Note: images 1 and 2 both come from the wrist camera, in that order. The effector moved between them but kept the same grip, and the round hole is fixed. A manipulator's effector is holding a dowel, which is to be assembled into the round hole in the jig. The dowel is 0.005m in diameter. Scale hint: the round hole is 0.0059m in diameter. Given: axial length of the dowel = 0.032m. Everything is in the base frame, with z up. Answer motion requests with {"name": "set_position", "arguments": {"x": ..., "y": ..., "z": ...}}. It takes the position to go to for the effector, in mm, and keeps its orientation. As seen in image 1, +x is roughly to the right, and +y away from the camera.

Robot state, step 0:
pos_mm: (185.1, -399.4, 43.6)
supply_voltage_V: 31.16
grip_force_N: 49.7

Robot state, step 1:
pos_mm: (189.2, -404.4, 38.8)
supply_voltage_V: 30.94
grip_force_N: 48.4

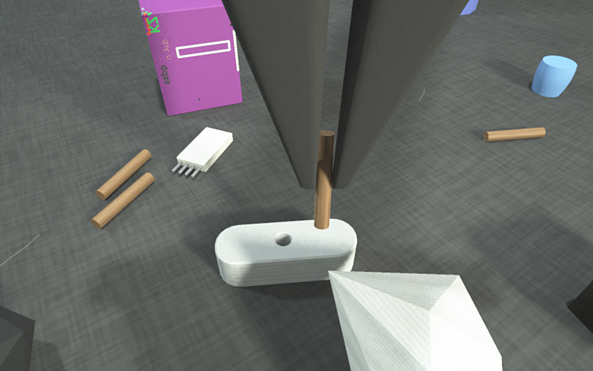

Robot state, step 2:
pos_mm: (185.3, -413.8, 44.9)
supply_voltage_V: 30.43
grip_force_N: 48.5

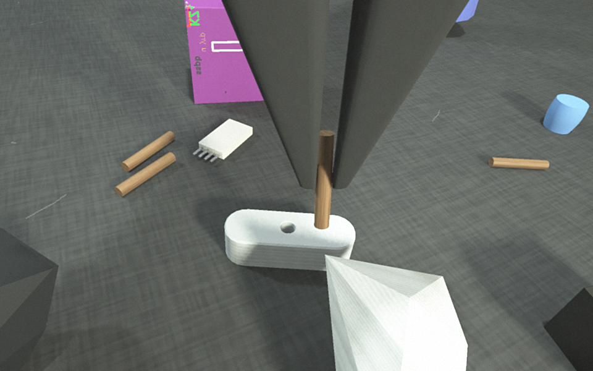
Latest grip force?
48.5 N
